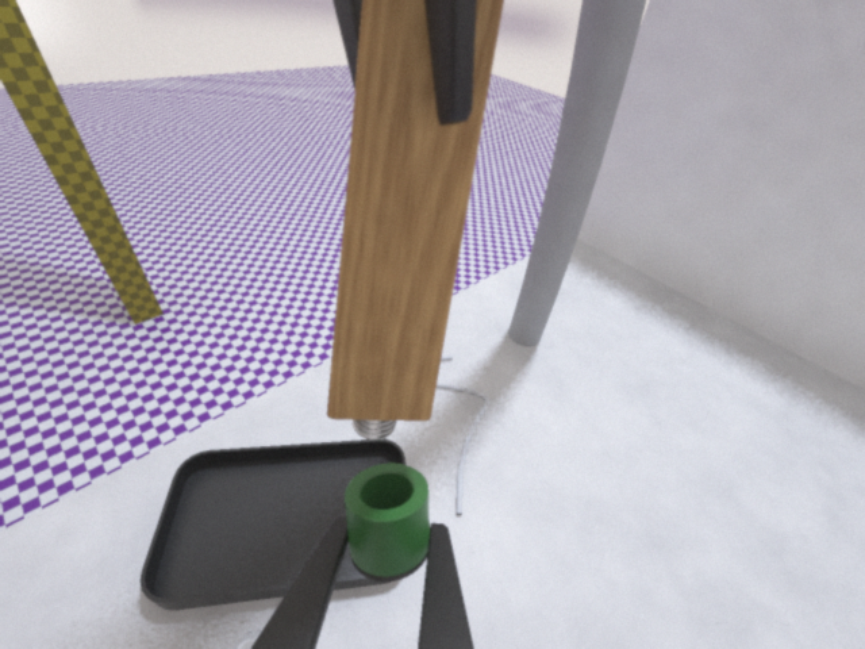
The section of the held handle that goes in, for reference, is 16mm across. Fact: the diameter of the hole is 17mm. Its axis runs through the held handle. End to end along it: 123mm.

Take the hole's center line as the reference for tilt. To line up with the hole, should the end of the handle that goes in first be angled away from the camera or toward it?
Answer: toward
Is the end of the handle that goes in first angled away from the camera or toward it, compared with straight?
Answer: away
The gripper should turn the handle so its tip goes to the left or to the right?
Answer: So the tip goes to the right.
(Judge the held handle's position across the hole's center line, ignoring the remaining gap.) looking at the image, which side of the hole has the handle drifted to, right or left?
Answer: left
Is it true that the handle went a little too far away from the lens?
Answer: Yes
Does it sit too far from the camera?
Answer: Yes.
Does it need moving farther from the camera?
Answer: No.
